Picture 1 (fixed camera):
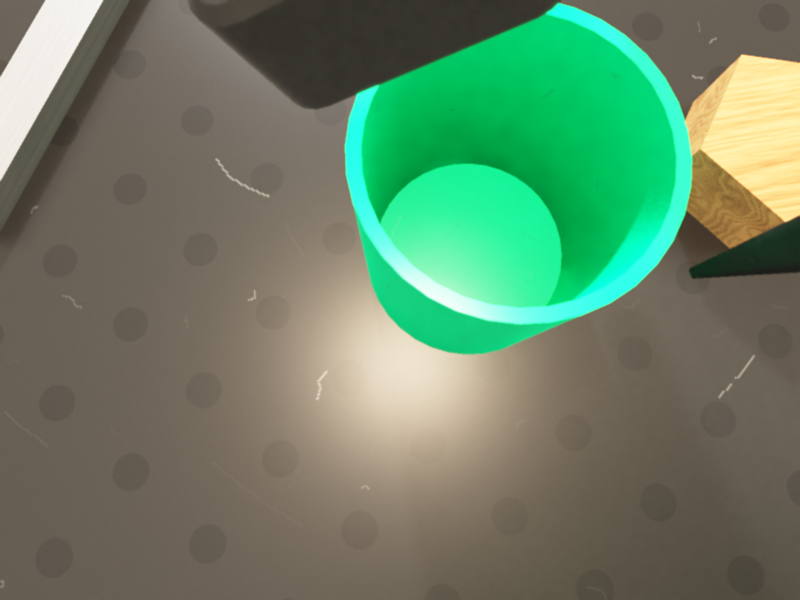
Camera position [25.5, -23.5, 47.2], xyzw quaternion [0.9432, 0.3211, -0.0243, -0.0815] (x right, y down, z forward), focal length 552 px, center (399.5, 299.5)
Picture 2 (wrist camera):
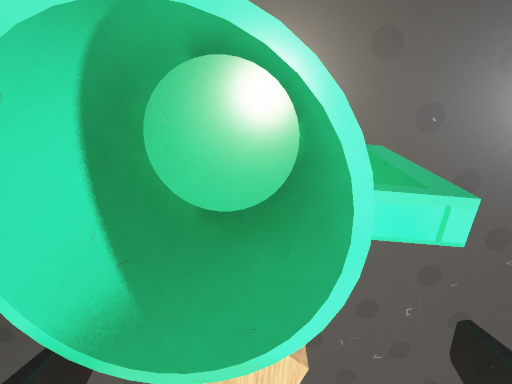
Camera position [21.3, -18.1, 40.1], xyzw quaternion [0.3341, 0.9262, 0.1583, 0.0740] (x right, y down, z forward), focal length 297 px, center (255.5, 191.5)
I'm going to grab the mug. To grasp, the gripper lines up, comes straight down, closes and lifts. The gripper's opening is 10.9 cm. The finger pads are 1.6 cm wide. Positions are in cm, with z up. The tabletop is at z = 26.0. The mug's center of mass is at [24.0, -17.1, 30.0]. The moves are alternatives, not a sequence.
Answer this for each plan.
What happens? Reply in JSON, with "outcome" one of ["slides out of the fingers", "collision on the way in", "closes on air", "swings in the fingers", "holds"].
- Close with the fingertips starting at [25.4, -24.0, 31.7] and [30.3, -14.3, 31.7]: {"outcome": "slides out of the fingers"}
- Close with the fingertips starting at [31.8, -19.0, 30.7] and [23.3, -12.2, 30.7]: {"outcome": "slides out of the fingers"}
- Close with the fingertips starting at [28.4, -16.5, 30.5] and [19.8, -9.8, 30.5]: {"outcome": "collision on the way in"}
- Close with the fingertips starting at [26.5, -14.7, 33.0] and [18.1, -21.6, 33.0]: {"outcome": "collision on the way in"}
